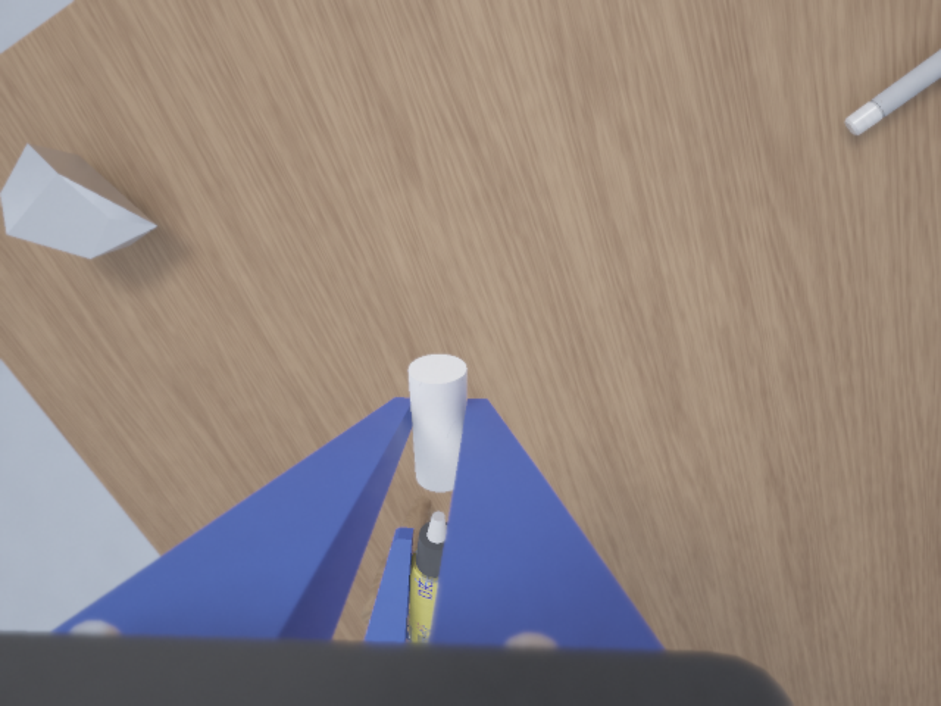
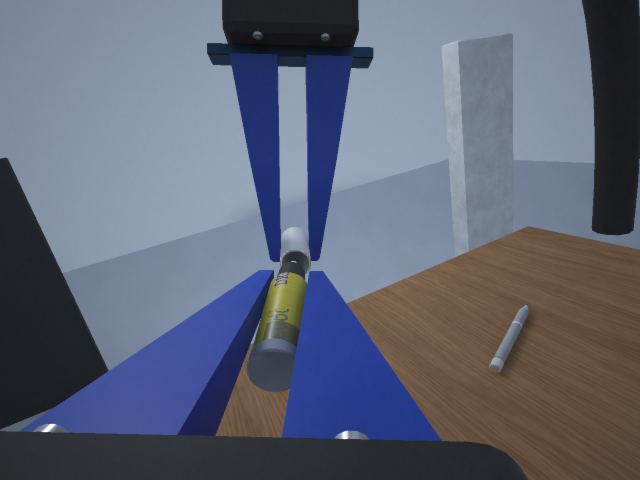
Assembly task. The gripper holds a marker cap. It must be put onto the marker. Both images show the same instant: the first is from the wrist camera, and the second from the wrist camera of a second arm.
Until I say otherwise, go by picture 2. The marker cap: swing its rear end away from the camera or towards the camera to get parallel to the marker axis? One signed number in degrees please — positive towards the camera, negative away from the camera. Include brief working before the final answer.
Leading end at (295, 263)
30 mm back along its center line: (294, 243)
If it were straight, that would be at (299, 240)
The difference has a component of 3.9 px away from the camera
At about 1.59 px/mm, that's 3.9 / 1.59 = 2.5 mm
Its rear end leans asin(2.5 / 30) = 5° that way, so its leading end points towards the camera
=> 5
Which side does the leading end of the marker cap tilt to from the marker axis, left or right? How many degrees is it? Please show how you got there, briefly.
Leading end at (295, 263)
30 mm back along its center line: (294, 243)
If it were straight, that would be at (299, 240)
The difference has a component of 4.3 px left
At about 1.74 px/mm, that's 4.3 / 1.74 = 2.5 mm
Its rear end leans asin(2.5 / 30) = 5° that way, so its leading end points right
=> Right, 5°
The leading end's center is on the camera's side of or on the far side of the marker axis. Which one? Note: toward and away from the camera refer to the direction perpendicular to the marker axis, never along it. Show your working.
Picture 2: leading end at (295, 263), marker at (293, 264)
Picture 1: leading end at (441, 474), marker at (438, 516)
Let g be the gap along the axis, d the offset away from picture 2's camera, and s the offset to the right in picture 2
s ≈ 0.8 mm
In picture 2 it looks 0.5 mm out along the axis: 0.46 g - 0.89 d = 0.5
In picture 1 it looks 12.2 mm out along the axis: 0.64 g + 0.76 d + 0.11 s = 12.2
Solving: g = 12.1 mm, d = 5.7 mm
=> Far side
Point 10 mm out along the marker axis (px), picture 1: (440, 493)
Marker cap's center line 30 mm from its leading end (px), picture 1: (438, 391)
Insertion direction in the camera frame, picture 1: [-0.09, 0.84, 0.54]
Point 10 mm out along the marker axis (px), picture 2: (295, 255)
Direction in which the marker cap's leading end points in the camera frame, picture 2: [0.08, 0.33, -0.94]
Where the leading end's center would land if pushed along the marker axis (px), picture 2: (293, 275)
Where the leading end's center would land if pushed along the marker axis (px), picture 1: (439, 501)
